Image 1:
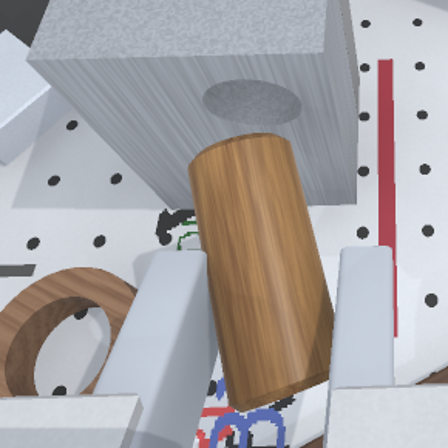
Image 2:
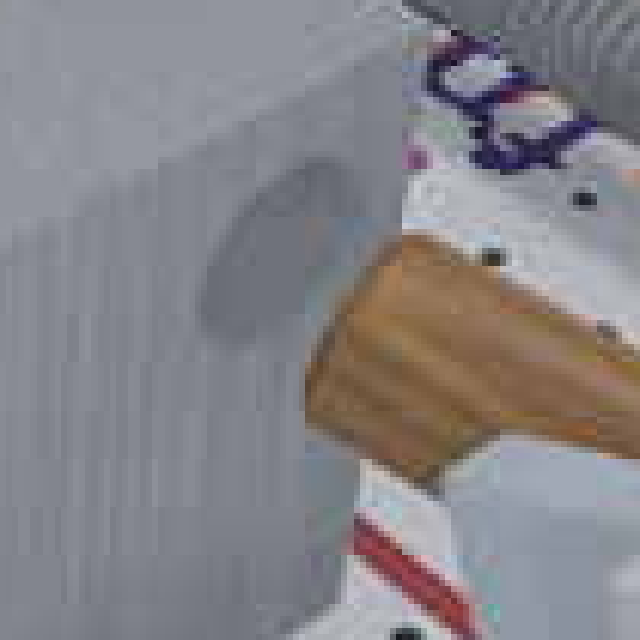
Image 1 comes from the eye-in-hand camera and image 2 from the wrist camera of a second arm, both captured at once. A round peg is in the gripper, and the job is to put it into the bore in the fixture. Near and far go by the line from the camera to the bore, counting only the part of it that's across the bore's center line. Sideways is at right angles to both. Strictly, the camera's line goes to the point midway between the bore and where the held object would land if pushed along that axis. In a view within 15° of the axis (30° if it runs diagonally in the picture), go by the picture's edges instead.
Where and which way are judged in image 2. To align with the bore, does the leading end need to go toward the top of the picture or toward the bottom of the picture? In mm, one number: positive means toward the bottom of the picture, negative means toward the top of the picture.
-1.1
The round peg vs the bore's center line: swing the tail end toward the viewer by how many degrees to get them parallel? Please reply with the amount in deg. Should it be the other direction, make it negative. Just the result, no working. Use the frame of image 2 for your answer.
+18
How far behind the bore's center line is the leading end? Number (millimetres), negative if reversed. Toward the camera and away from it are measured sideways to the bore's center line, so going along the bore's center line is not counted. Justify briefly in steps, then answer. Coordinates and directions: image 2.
Image 2: leading end at (350, 319), bore at (281, 253)
Image 1: leading end at (239, 150), bore at (253, 104)
Let g be the gap along the axis, d the offset away from image 2's camera, and s the offset downward in image 2
s ≈ 1.1 mm
In image 2 it looks 8.6 mm out along the axis: 0.87 g + 0.5 d = 8.6
In image 1 it looks -1.4 mm across the axis (right is positive): 0.84 d - 0.54 s = -1.4
Solving: g = 10.4 mm, d = -1.0 mm
So: -1.0
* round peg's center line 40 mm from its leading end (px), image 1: (285, 363)
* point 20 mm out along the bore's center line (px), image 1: (240, 195)
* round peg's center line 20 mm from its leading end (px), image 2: (545, 431)
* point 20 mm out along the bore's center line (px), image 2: (439, 369)
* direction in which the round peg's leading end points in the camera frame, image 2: [-0.83, -0.49, 0.26]
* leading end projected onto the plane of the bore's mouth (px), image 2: (270, 259)
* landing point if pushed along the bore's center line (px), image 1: (246, 104)
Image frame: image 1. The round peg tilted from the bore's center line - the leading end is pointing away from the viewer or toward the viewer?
toward
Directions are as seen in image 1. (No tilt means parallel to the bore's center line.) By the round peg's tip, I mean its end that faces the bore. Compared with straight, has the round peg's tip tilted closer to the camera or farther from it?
Closer to the camera.
